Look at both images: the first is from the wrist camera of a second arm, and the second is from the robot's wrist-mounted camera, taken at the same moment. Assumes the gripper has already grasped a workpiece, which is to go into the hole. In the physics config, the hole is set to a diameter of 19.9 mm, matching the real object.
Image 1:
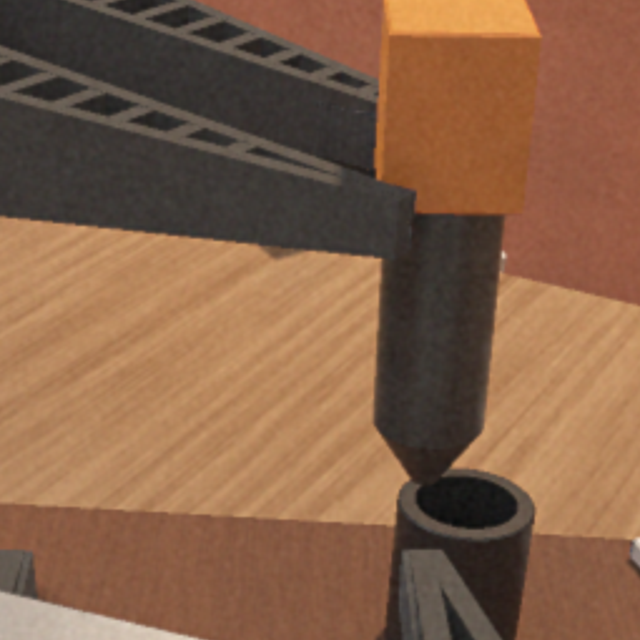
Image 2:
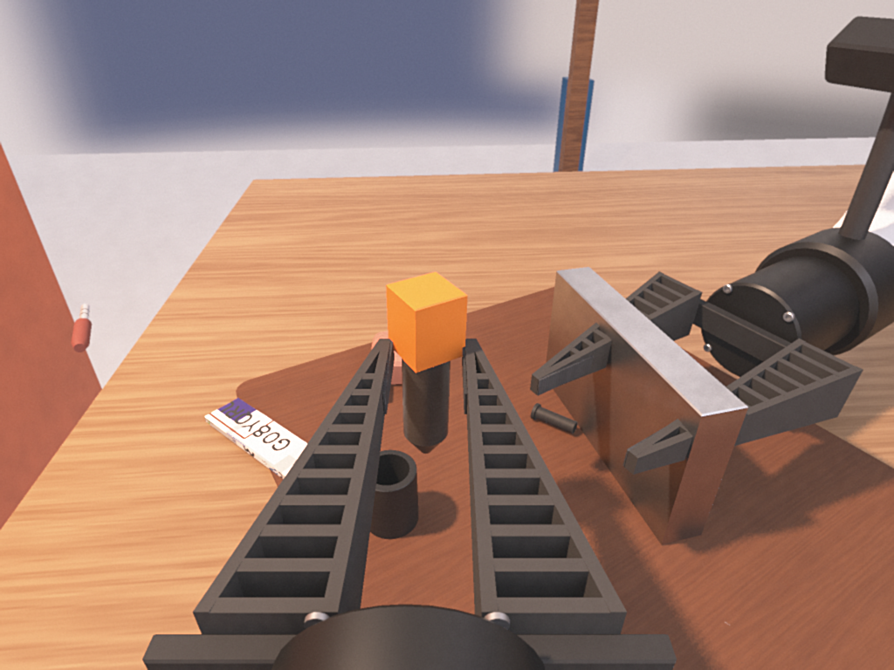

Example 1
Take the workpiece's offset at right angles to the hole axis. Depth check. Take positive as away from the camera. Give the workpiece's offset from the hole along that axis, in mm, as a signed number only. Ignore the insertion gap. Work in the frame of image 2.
-3
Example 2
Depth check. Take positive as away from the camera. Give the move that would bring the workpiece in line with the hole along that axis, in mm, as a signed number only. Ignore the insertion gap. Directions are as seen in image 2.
+3
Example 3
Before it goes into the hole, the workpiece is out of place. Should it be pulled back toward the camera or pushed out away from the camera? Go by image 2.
Pushed out
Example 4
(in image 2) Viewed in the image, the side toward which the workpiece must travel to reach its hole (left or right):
Left
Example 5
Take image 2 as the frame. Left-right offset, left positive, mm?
-18 mm
